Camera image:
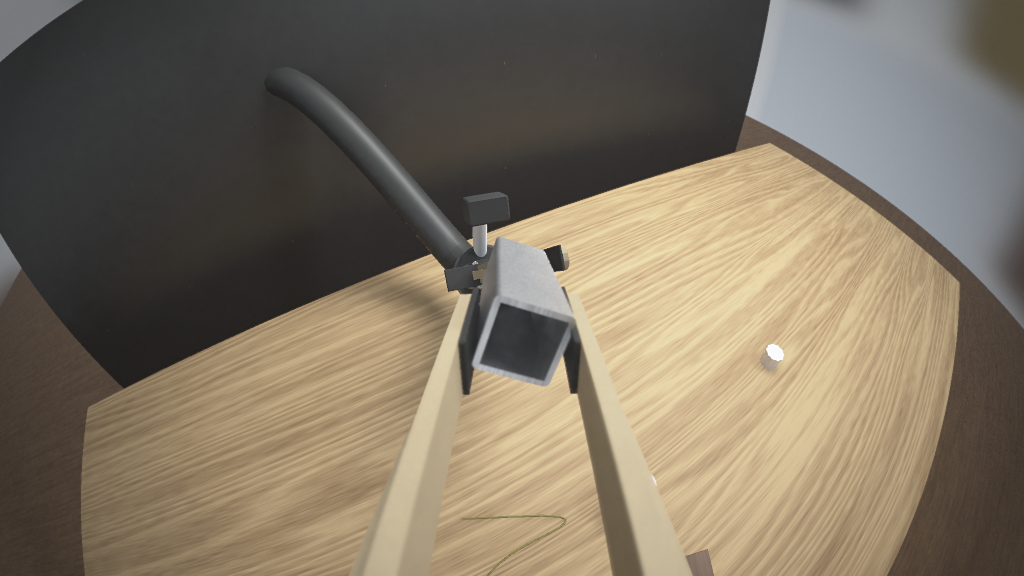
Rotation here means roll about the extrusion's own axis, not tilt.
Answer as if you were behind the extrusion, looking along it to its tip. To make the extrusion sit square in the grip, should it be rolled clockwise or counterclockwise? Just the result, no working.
Counterclockwise
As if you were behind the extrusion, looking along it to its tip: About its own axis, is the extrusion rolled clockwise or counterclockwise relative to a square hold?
Clockwise
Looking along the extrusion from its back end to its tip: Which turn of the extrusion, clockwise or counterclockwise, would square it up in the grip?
Counterclockwise
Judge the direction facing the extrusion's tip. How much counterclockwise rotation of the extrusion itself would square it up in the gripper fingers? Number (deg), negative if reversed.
-19
